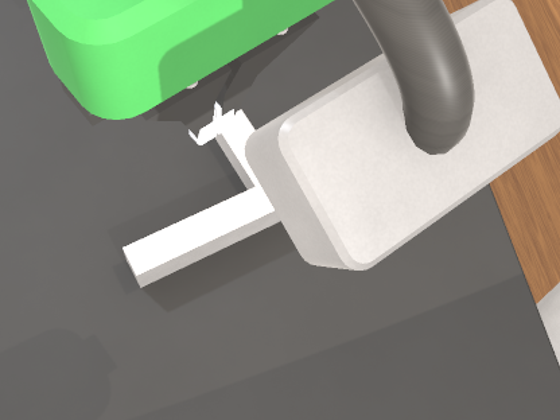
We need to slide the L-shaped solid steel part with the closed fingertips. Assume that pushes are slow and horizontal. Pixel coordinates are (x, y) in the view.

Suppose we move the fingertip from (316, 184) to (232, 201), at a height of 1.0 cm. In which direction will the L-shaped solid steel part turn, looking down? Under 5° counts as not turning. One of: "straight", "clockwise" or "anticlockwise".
straight

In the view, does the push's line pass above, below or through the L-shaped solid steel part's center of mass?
Through it

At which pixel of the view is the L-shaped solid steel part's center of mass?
(225, 203)

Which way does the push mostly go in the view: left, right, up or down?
left
